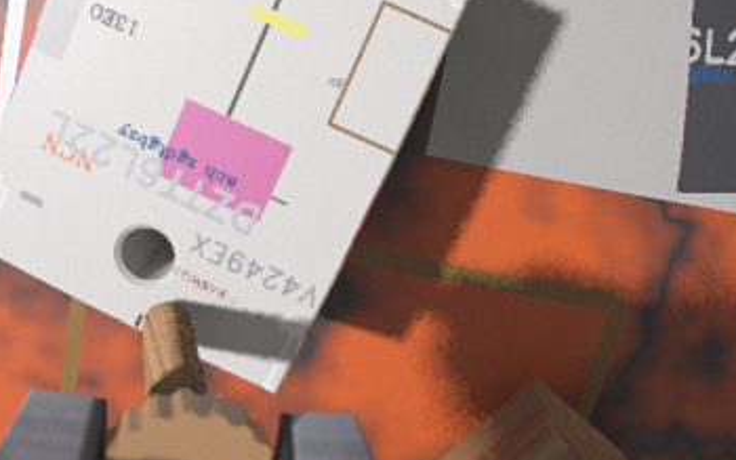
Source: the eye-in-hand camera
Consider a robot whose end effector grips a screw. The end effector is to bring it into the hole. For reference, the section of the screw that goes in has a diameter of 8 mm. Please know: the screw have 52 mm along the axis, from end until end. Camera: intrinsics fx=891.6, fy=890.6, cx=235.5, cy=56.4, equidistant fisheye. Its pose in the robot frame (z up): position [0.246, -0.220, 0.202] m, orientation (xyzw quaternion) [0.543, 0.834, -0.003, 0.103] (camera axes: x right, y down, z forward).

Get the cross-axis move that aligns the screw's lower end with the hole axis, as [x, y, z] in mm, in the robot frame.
[-8.0, -7.6, 0.0]
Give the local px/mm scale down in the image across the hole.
5.9
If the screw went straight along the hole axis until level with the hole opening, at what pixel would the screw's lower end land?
(170, 318)
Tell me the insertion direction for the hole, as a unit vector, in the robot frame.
[0.00, 0.00, -1.00]
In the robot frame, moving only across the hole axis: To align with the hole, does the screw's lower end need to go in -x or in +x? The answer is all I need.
-x
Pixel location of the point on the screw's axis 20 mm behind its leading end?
(173, 373)
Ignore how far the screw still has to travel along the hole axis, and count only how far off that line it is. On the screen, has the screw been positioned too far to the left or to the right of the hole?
It has been positioned too far to the right.
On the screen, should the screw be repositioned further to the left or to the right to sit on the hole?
It should be repositioned further to the left.
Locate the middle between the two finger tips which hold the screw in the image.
(190, 442)
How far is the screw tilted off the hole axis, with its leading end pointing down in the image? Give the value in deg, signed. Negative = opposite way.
3
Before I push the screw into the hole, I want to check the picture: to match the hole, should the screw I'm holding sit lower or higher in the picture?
higher
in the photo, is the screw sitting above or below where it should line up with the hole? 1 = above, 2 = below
2
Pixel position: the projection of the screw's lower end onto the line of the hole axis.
(142, 261)
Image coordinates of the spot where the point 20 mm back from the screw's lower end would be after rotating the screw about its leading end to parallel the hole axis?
(131, 379)
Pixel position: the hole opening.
(146, 256)
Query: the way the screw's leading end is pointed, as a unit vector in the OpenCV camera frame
[-0.12, -0.05, 0.99]
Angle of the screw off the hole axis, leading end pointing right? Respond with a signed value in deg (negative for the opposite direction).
-17
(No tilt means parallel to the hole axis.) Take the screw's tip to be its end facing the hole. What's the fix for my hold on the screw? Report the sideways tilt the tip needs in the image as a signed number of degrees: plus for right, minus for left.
17°
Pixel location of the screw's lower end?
(167, 323)
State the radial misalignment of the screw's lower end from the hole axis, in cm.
1.1
